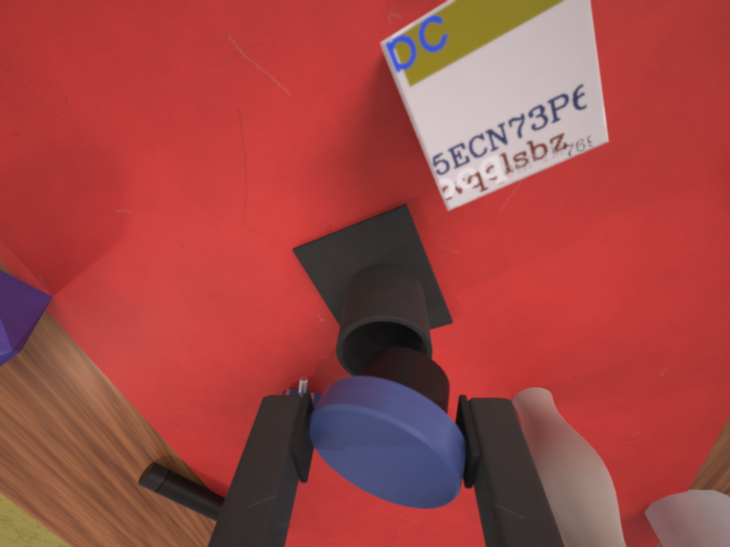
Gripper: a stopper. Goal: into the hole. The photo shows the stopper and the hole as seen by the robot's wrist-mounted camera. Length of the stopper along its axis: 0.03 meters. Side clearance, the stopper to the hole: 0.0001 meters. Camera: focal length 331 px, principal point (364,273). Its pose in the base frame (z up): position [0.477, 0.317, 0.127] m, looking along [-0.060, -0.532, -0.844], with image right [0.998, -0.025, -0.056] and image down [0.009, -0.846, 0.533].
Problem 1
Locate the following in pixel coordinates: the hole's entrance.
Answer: (383,354)

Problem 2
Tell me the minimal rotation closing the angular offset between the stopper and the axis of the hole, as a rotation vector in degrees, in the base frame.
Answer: [-2, 19, 0]

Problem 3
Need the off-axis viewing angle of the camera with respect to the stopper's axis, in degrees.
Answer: 52

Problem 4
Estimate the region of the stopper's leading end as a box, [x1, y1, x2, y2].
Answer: [369, 346, 449, 406]

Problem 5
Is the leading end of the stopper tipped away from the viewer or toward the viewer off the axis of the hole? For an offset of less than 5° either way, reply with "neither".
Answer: neither

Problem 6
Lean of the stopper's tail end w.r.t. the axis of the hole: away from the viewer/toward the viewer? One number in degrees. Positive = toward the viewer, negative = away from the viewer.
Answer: -1

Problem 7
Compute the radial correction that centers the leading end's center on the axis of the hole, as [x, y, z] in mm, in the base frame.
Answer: [-8.2, -0.1, 0.0]

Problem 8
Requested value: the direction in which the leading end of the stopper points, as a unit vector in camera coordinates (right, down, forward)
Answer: [0.37, -0.53, 0.76]

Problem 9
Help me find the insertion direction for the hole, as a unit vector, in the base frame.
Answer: [0.00, 0.00, -1.00]

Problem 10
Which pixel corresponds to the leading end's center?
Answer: (407,377)

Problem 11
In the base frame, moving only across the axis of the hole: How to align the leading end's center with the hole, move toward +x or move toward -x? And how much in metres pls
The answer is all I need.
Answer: 0.0082 m -x

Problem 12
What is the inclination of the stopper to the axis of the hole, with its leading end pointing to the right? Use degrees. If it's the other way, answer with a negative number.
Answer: 19

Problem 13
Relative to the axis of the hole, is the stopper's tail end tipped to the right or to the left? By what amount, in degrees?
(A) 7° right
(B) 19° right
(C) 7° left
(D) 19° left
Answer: D

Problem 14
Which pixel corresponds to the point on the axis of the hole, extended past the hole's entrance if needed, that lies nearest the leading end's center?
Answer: (383,377)

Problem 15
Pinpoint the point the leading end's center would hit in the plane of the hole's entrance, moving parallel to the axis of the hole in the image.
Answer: (406,354)
